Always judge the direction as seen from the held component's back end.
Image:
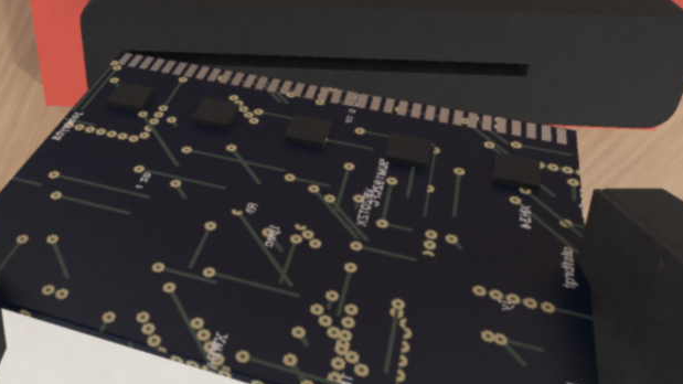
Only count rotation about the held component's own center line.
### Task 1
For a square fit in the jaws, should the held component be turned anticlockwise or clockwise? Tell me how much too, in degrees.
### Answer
clockwise, 1.5°
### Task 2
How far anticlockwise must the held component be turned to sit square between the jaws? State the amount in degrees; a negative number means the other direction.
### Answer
-1.5
